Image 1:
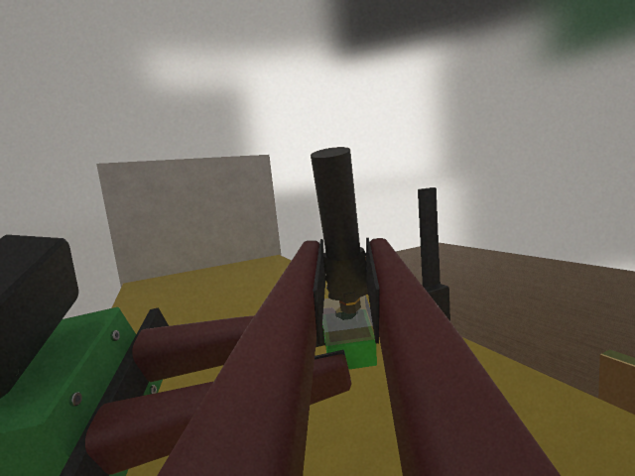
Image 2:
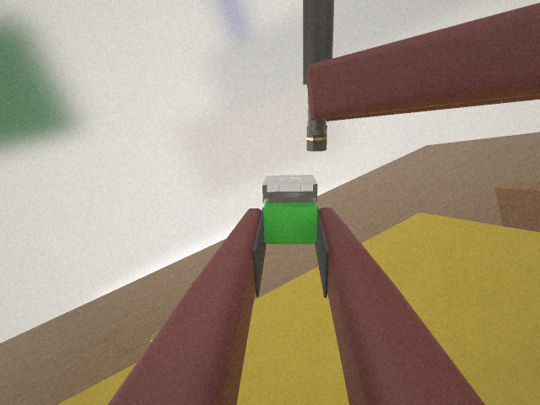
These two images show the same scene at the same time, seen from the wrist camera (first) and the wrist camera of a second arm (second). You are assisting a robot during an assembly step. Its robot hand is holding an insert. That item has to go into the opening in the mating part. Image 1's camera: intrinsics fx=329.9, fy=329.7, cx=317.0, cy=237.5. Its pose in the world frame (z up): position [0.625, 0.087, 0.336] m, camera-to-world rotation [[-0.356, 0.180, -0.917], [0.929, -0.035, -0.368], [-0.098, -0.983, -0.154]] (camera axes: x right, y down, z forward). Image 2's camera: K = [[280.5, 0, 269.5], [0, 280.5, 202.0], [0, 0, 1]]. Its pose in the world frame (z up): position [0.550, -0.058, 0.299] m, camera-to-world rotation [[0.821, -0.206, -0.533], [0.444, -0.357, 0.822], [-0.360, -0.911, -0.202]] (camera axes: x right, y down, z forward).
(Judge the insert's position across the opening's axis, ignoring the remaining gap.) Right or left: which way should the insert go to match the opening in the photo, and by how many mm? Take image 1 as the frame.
Left, 1.9 mm
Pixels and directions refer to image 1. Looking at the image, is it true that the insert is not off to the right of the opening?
No
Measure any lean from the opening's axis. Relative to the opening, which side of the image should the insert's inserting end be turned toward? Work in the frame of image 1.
Left
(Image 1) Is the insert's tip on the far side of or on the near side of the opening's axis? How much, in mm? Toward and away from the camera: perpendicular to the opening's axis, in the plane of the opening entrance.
Near side, 10.8 mm
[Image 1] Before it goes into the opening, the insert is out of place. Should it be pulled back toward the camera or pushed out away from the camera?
Pushed out
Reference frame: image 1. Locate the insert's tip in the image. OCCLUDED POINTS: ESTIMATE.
(350, 307)
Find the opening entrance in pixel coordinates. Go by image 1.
(346, 311)
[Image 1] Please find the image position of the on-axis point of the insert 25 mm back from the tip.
(343, 251)
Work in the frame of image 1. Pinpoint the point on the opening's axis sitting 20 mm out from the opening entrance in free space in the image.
(343, 273)
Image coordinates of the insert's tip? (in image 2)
(316, 150)
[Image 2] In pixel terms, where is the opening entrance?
(289, 179)
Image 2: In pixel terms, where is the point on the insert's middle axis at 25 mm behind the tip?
(317, 83)
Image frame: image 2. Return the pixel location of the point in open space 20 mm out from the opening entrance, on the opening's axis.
(289, 129)
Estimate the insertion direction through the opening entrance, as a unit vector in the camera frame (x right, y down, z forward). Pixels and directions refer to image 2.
[0.03, 0.96, 0.26]
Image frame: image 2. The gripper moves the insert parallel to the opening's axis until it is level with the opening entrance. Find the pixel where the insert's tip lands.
(316, 178)
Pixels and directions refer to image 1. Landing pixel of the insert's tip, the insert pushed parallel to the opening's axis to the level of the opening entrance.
(351, 329)
